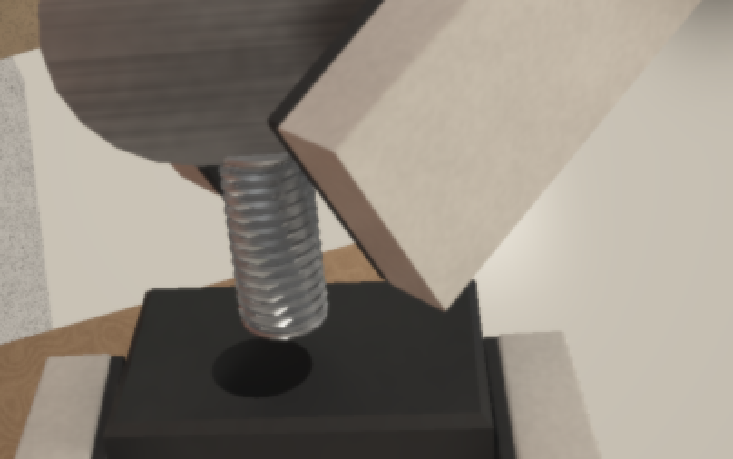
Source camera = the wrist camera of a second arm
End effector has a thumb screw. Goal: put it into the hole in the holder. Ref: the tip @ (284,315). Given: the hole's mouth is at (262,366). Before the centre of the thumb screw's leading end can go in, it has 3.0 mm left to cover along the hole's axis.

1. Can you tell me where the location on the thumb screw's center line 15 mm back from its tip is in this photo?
(265,168)
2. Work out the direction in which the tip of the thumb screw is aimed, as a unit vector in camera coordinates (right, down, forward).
[0.10, 0.88, 0.46]
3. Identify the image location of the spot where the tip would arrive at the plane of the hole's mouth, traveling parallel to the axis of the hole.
(287,343)
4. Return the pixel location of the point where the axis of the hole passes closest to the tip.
(259,338)
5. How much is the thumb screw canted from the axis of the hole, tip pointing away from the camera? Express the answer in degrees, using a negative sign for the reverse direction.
1.3
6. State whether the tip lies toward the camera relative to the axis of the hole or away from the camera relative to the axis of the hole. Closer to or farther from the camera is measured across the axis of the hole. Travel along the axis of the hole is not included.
away
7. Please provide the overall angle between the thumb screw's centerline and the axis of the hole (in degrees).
2.0
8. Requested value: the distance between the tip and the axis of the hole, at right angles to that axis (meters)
0.0039
